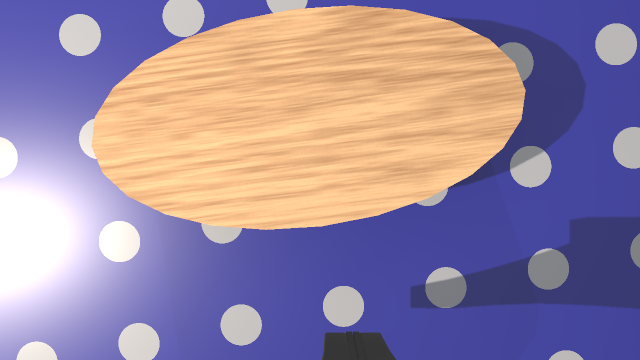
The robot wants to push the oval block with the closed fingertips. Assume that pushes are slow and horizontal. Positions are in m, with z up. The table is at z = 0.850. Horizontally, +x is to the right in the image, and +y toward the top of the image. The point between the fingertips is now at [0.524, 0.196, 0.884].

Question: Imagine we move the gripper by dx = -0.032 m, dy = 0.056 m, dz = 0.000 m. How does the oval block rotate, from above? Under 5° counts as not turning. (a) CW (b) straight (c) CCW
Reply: a

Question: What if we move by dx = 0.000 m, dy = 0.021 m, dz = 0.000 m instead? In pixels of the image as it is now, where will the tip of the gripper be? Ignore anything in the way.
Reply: [352, 274]
